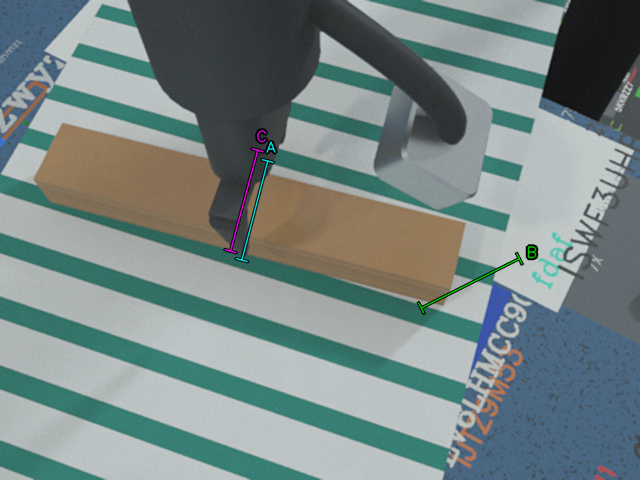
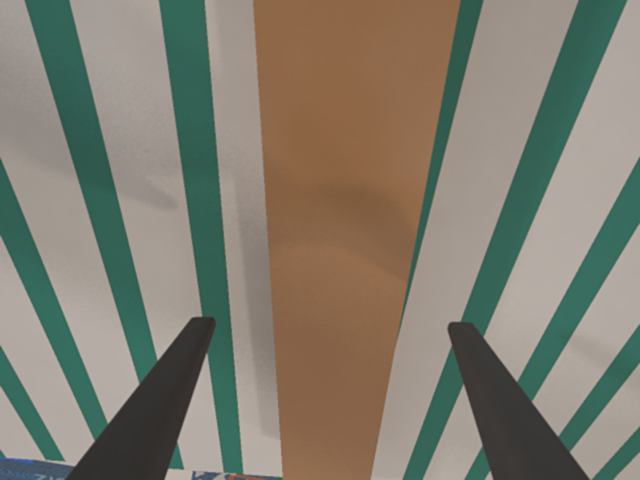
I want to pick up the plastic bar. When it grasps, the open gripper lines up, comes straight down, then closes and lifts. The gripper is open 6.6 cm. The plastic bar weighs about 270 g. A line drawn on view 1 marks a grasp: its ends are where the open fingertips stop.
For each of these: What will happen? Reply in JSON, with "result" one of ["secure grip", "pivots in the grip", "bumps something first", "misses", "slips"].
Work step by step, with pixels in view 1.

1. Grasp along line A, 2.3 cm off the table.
Open fingertips: [241, 260] and [267, 161]
Way in: clear.
The fingers overlap it by 0.7 cm from their tips.
Width at the pads: 4.0 cm
Once gripped, the pads press on it about 5° from head-on.
Weight: about 270 g
Center of mass: [248, 211], 0.5 cm horizontally from the middle of where it's gripped
The pads can hold that.
Answer: {"result": "secure grip"}
